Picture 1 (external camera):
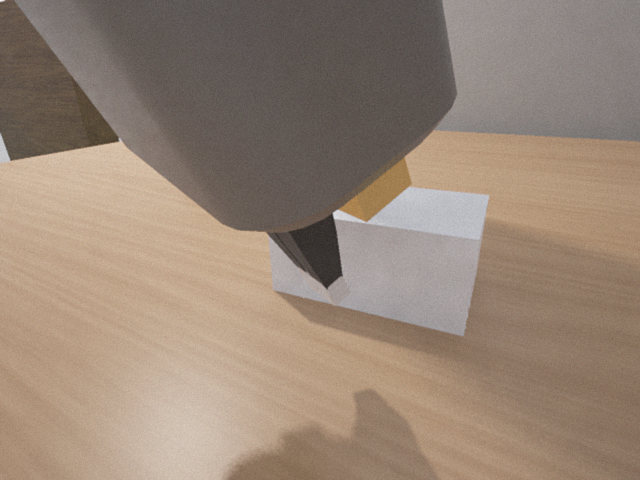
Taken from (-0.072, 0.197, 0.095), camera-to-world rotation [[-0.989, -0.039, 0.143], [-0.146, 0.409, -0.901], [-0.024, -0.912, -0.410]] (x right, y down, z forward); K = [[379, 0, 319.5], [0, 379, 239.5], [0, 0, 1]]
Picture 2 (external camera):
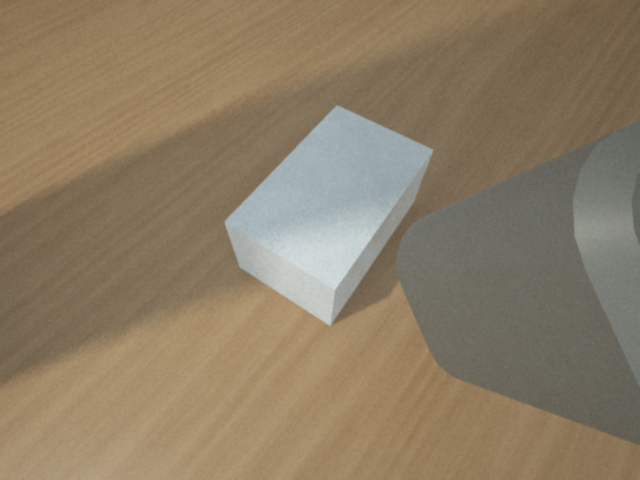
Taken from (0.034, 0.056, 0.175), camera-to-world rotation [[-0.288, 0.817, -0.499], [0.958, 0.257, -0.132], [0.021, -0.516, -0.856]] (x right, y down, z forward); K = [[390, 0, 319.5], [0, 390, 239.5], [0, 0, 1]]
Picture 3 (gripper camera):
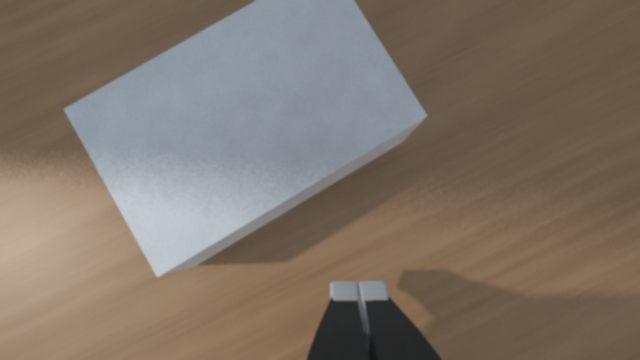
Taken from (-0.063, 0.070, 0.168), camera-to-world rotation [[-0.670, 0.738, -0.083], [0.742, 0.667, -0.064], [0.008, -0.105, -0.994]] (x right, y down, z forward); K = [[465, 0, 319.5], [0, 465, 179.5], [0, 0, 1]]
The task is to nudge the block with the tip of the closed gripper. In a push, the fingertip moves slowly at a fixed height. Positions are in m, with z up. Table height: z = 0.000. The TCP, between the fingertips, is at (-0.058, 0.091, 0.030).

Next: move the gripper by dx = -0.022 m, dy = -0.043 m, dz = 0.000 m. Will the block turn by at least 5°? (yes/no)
yes
